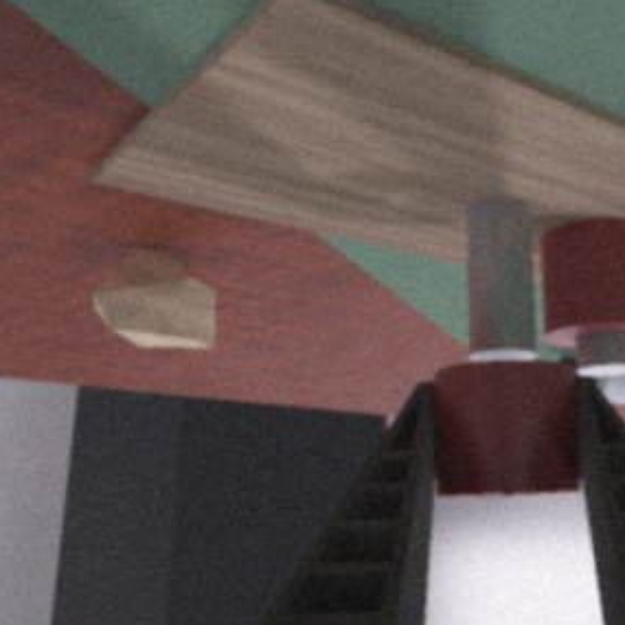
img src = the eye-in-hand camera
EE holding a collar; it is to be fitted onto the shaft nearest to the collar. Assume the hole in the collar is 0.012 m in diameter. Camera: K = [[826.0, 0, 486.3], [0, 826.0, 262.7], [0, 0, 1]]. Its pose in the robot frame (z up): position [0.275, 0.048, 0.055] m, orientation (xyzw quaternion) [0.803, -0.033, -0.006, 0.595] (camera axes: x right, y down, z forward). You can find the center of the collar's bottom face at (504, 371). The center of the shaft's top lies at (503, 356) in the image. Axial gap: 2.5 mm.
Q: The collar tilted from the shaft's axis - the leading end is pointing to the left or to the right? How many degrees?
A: 0°
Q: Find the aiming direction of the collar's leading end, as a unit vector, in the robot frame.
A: [0.00, 0.00, -1.00]
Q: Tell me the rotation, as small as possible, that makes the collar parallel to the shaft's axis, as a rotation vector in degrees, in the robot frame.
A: [0, 0, 0]
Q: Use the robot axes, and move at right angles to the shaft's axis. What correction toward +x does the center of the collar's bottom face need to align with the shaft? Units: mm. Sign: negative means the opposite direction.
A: -0.1
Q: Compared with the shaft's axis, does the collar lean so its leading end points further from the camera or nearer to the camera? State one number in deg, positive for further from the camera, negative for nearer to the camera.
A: 0
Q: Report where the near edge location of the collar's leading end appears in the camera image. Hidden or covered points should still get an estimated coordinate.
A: (503, 359)
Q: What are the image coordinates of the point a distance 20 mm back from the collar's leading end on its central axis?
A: (508, 495)
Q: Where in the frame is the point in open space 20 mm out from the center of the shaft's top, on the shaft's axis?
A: (507, 479)
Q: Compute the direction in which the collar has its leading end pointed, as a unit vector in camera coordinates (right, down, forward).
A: [-0.03, -0.96, 0.29]
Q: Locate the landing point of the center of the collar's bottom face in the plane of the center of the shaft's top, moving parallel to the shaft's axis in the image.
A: (503, 356)
